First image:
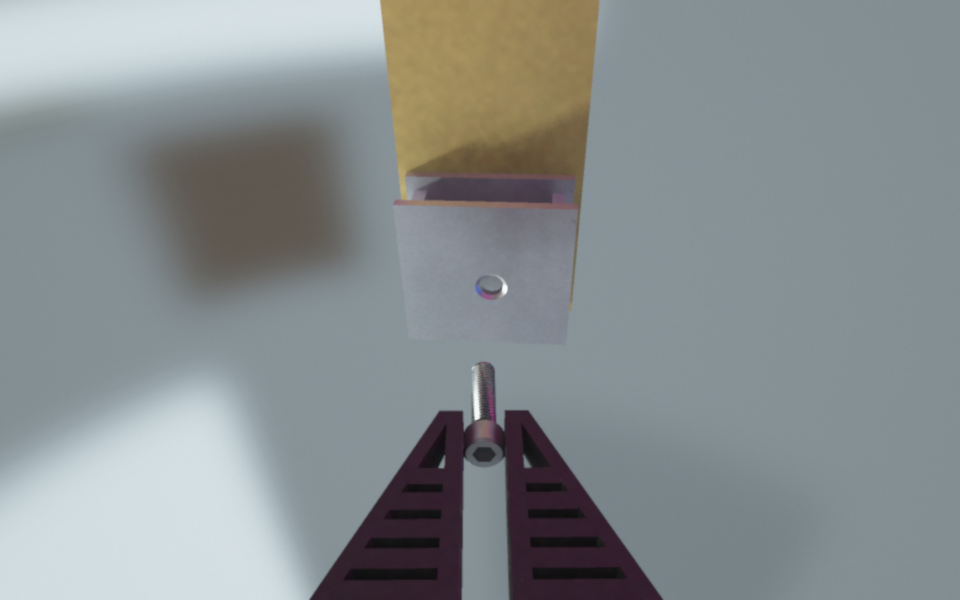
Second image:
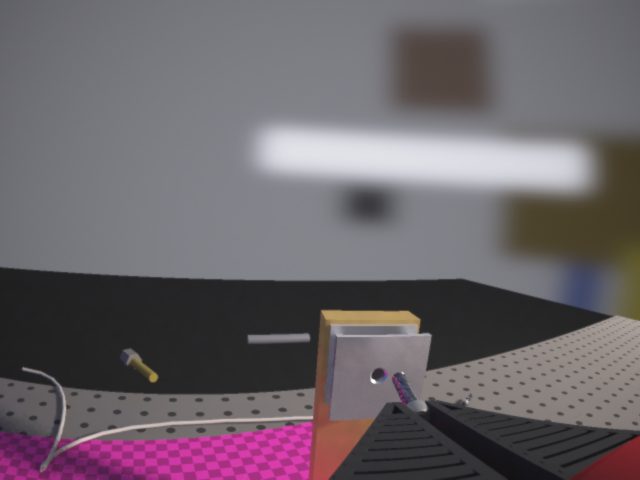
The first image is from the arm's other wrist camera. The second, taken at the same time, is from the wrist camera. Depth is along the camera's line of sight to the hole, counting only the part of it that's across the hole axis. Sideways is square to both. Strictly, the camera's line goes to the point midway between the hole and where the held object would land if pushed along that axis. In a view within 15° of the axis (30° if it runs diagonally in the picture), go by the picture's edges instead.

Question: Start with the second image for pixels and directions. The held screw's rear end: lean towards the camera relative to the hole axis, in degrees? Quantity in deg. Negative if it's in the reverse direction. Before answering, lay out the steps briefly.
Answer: If it were straight, the held screw would be seen about 34° from end-on
It's seen about 36° from end-on
Its rear end leans 36 - 34 = 2° further from the camera, so its tip points nearer to the camera
Final answer: -2
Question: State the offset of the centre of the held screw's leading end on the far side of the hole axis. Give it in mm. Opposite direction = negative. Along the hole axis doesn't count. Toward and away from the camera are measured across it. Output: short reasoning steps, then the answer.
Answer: The second image: tip at [398, 377], hole at [378, 375]
The first image: tip at [483, 369], hole at [490, 287]
Let g be the gap along the axis, d the offset away from the second image's camera, and s the offset to the right in the second image
s ≈ 5.5 mm
In the second image it looks 4.5 mm out along the axis: 0.53 g + 0.85 d - 0.03 s = 4.5
In the first image it looks 17.9 mm out along the axis: 0.59 g - 0.57 d + 0.56 s = 17.9
Solving: g = 19.0 mm, d = -6.3 mm
Final answer: -6.3
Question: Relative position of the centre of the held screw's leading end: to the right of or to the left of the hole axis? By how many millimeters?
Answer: Right, 5.5 mm
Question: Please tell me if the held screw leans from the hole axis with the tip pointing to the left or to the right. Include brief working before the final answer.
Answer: Tip at [398, 377]
20 mm back along its center line: [414, 411]
If it were straight, that would be at [421, 405]
The difference has a component of 8.4 px to the left
At about 3.4 px/mm, that's 8.4 / 3.4 = 2.5 mm
Its rear end leans asin(2.5 / 20) = 7° that way, so its tip points to the right
Final answer: Right
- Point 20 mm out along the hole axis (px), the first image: [484, 344]
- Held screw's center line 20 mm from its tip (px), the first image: [484, 436]
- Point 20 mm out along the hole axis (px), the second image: [395, 399]
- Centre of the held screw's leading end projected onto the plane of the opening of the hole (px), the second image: [382, 357]
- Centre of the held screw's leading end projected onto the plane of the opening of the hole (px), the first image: [489, 315]
